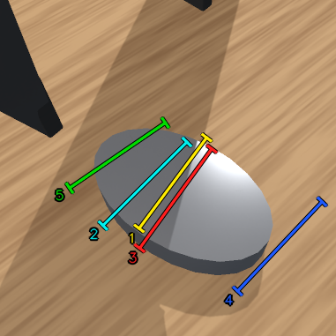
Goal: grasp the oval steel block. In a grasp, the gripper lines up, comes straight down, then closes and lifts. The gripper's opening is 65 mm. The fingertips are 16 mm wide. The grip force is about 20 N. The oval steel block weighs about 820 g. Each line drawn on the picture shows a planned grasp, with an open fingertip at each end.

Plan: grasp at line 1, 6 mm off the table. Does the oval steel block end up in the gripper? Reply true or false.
false
